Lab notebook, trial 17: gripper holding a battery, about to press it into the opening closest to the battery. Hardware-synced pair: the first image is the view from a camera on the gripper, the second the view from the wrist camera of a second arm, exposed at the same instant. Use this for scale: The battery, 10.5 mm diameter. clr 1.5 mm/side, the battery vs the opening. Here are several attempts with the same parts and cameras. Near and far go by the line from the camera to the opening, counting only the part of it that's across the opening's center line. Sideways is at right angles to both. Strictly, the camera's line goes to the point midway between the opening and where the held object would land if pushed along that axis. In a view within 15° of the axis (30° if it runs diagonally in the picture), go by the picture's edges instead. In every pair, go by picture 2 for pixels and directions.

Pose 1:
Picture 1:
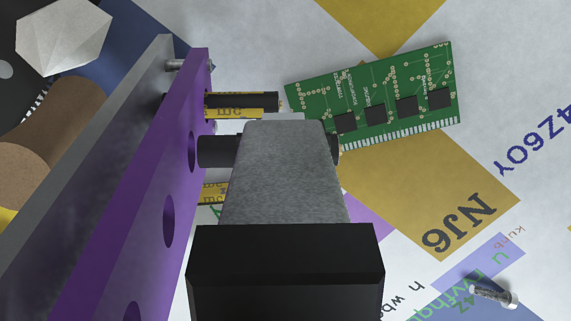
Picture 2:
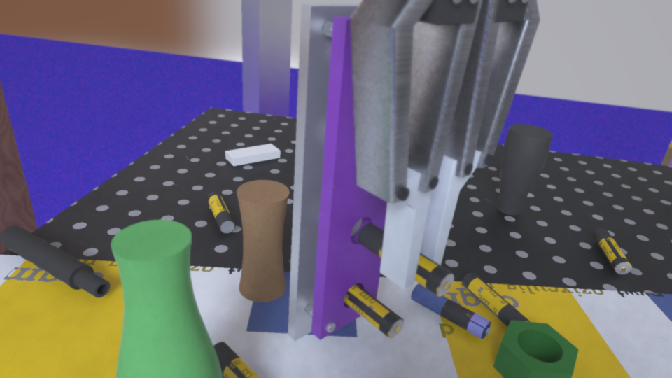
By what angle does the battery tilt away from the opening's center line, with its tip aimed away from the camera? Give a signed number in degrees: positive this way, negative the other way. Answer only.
0

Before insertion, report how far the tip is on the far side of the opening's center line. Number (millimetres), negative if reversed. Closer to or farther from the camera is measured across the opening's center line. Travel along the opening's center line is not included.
0.0

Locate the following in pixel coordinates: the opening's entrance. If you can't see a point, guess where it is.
[361, 230]

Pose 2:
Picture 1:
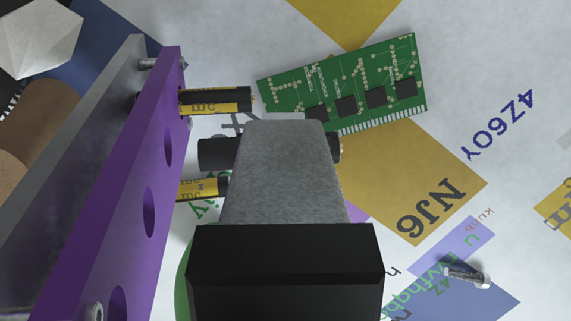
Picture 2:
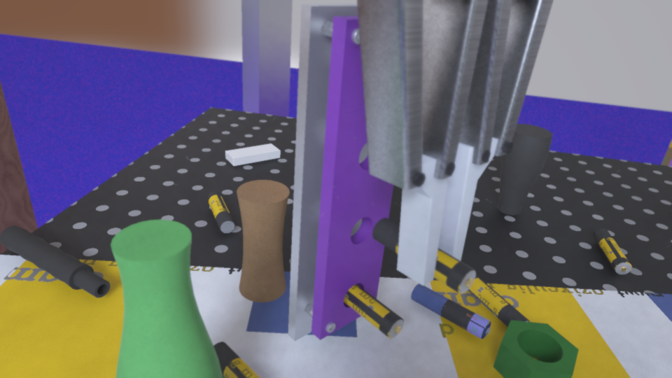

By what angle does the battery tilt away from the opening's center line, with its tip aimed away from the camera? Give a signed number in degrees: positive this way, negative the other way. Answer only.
0

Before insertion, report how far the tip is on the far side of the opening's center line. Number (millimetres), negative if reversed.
-4.4

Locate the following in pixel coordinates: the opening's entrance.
[361, 230]

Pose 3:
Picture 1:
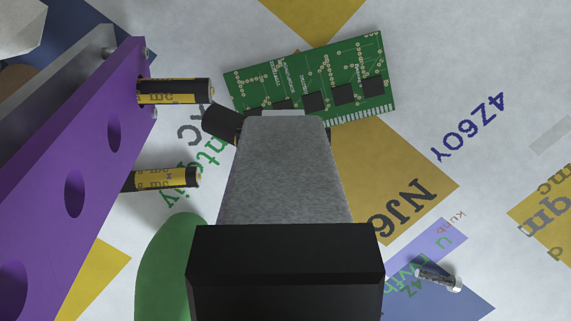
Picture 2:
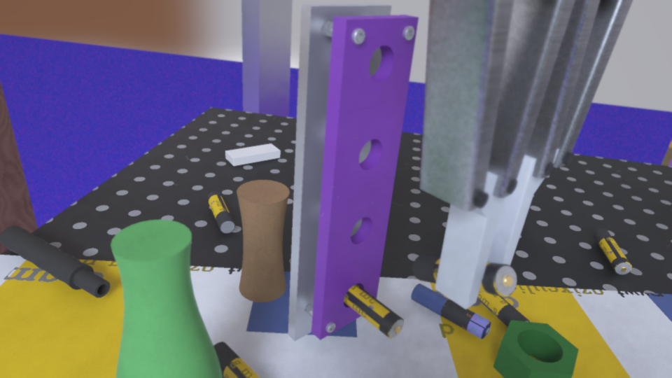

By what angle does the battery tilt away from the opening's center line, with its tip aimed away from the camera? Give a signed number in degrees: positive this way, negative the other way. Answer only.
29

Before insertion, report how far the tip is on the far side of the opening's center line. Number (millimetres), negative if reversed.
4.8

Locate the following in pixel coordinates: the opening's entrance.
[361, 230]

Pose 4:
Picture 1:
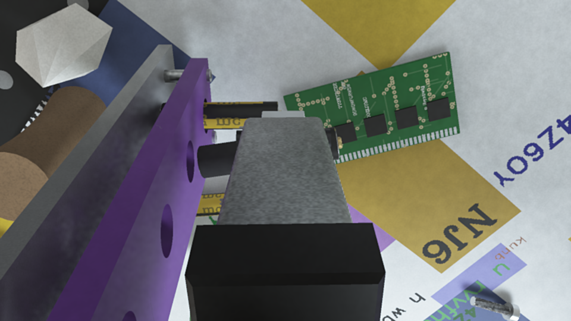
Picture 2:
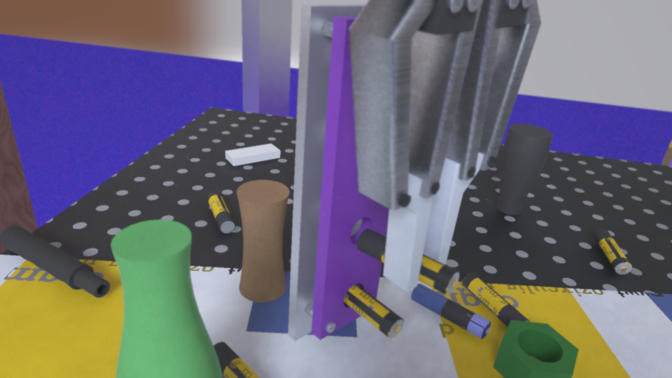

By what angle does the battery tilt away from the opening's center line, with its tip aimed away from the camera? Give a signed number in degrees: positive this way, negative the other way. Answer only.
-6

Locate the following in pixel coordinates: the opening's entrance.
[361, 230]
